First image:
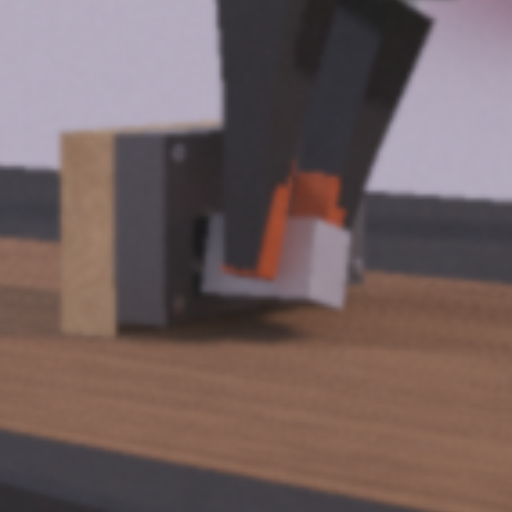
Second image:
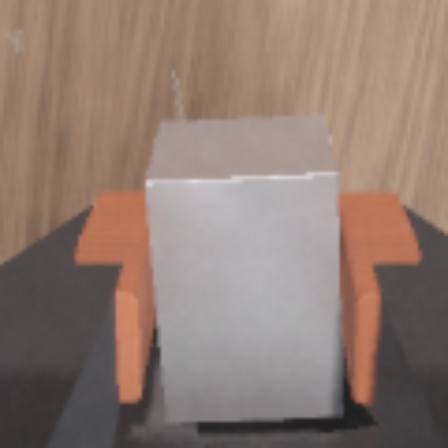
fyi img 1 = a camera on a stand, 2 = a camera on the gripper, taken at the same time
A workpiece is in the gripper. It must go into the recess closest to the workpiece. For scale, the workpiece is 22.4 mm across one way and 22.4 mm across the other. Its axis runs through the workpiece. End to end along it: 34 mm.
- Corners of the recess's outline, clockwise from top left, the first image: [192, 218], [235, 212], [236, 289], [192, 298]
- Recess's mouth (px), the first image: [214, 254]
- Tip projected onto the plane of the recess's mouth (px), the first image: [217, 258]
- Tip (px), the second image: [254, 376]

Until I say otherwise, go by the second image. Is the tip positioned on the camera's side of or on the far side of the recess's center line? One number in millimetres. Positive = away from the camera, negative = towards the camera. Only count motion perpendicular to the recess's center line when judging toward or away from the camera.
1

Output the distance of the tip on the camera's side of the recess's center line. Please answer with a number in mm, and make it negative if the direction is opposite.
-1
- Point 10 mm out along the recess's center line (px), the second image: [270, 330]

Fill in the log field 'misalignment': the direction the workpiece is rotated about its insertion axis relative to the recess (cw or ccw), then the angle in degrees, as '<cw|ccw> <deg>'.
cw 15
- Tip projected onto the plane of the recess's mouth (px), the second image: [254, 389]
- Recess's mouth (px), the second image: [268, 393]
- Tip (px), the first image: [224, 259]
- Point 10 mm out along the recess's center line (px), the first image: [243, 256]
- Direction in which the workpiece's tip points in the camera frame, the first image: [-0.84, -0.01, 0.55]

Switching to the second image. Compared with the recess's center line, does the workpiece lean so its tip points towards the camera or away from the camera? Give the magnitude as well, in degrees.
Away, 2°

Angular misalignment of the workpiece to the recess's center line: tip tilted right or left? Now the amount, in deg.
Right, 4°
